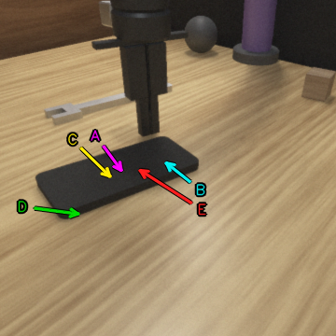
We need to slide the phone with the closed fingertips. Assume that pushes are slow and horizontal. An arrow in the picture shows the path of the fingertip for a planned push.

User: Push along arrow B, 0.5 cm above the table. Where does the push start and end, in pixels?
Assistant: From (189, 181) to (166, 163)

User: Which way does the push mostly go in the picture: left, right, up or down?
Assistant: left

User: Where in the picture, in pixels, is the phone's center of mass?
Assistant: (121, 171)

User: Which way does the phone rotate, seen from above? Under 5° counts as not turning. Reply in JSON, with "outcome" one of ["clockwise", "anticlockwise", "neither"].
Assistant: {"outcome": "anticlockwise"}
